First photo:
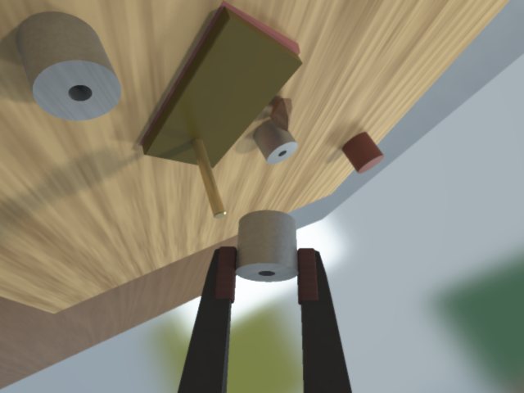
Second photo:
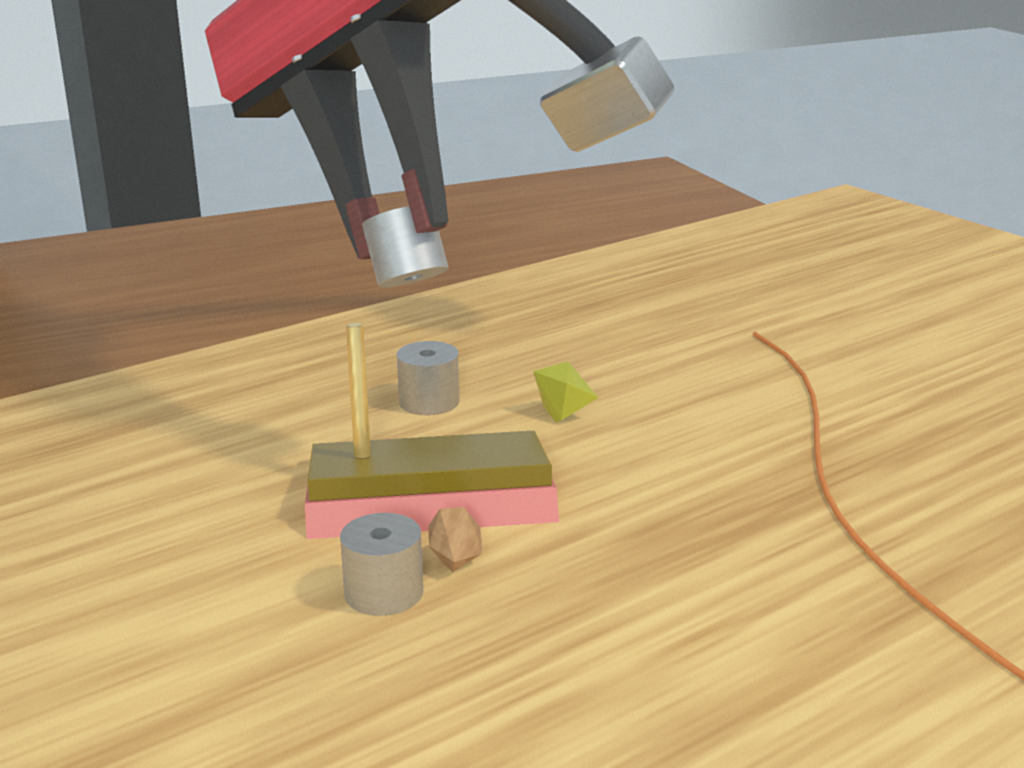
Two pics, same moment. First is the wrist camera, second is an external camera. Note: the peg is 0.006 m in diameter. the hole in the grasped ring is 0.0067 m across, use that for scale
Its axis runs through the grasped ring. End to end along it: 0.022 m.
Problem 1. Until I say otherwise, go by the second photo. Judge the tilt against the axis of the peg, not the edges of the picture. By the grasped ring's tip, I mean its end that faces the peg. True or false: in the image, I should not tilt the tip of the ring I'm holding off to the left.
False

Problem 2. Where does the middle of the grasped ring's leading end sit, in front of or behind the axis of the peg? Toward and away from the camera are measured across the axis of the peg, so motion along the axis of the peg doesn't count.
In front

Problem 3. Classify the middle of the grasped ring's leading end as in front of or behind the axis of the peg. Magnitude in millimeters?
In front, 5.8 mm

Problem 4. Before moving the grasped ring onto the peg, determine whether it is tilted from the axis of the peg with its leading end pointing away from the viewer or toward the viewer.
Toward

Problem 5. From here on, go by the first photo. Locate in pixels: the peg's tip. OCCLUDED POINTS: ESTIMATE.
[220, 215]

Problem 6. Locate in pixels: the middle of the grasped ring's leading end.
[267, 223]

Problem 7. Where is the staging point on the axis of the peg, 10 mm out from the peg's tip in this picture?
[225, 234]

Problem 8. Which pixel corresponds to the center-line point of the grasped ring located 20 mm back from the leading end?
[266, 269]

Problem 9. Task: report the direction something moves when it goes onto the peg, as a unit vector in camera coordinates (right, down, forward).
[-0.33, -0.83, 0.45]

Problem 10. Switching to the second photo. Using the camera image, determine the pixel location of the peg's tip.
[354, 324]

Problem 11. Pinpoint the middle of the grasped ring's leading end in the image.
[413, 277]

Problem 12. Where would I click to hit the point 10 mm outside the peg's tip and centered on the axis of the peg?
[352, 296]

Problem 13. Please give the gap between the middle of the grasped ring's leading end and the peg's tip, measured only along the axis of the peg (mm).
16.3 mm

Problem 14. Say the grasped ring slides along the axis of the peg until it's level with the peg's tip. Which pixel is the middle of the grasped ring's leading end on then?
[416, 324]

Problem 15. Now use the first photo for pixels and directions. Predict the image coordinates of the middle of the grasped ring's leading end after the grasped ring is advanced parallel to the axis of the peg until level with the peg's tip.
[255, 192]
